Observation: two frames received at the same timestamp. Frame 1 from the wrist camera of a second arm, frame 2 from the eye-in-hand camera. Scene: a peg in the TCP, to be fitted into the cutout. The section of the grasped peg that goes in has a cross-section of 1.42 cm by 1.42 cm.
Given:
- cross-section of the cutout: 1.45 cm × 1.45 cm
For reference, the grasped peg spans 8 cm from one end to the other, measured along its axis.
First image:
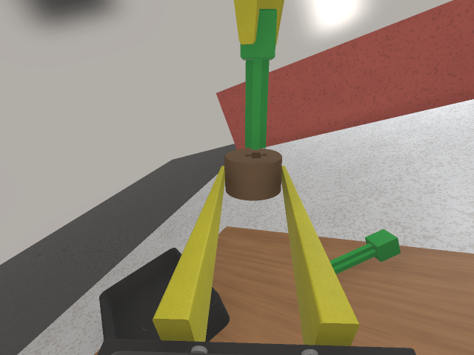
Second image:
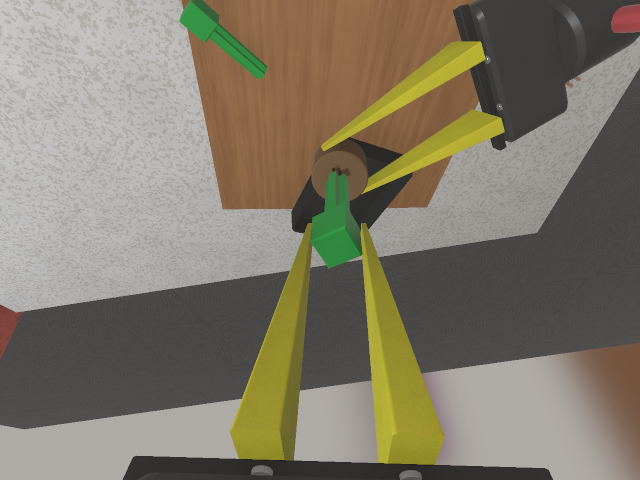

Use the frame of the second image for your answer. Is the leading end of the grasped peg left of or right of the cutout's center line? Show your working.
Tip at (337, 180), cutout at (340, 175)
Gap along the axis ≈ 5.3 mm
Pushed straight in, it lands at (337, 177)
Its miss has a component of 2.7 px left
Scale that way ≈ 1.42 px/mm
Offset = 2.7 / 1.42 = 1.9 mm
=> left

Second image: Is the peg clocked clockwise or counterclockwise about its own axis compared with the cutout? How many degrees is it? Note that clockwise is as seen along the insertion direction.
clockwise, 1 degree

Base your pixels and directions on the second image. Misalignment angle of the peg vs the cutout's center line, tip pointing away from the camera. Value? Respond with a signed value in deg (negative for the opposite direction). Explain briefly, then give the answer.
If it were straight, the peg would be seen about 27° from end-on
It's seen about 25° from end-on
Its back end leans 27 - 25 = 2° towards the camera, so its tip points away from the camera
=> 2

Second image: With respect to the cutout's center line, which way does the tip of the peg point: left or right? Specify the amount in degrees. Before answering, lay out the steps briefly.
Tip at (337, 180)
50 mm back along its center line: (336, 217)
If it were straight, that would be at (335, 220)
The difference has a component of 1.5 px right
At about 1.74 px/mm, that's 1.5 / 1.74 = 0.9 mm
Its back end leans asin(0.9 / 50) = 1° that way, so its tip points left
=> left, 1 degree

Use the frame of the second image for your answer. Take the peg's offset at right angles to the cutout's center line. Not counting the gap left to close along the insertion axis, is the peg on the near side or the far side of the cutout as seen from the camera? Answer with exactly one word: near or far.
far

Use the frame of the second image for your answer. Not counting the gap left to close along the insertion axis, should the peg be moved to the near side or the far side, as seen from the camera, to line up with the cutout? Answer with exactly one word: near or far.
near

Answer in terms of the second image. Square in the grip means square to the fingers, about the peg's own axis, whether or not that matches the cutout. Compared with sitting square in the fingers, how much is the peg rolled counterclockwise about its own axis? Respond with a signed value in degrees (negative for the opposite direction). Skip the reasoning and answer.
28

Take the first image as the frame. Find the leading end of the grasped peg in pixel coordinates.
(255, 146)

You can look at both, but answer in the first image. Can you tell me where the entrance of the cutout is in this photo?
(255, 155)

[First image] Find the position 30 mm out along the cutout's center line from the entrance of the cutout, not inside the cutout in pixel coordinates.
(255, 111)

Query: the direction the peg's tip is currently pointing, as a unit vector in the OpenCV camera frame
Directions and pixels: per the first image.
[0.00, 0.93, 0.37]

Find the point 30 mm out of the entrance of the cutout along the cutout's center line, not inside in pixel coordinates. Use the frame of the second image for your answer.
(339, 196)

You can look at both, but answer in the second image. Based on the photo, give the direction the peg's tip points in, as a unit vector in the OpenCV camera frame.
[0.03, -0.55, 0.83]

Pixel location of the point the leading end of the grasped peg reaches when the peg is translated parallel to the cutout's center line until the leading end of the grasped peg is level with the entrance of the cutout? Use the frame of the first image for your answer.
(255, 154)
